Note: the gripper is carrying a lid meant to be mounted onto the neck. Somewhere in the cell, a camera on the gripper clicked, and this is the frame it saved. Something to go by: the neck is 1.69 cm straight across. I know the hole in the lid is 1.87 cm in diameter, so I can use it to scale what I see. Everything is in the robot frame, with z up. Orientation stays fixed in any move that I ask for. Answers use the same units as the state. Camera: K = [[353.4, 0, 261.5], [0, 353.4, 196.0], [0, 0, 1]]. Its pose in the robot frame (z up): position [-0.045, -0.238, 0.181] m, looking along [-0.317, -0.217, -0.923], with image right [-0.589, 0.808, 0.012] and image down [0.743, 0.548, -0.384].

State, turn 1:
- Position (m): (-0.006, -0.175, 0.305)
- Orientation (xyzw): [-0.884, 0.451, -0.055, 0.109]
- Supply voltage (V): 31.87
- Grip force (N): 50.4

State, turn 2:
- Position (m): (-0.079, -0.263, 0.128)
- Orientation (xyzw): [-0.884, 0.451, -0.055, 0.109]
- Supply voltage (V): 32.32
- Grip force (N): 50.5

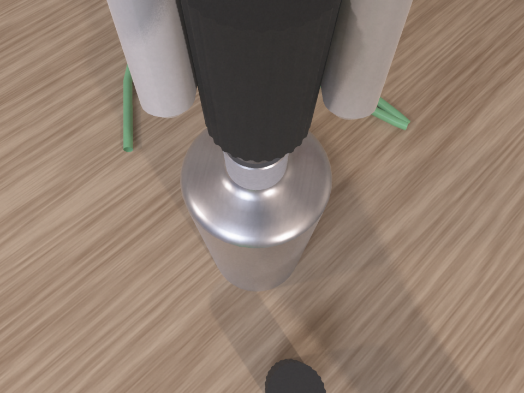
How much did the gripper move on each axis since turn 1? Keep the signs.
(-0.073, -0.088, -0.177)

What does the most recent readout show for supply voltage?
32.32 V

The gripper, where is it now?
(-0.079, -0.263, 0.128)
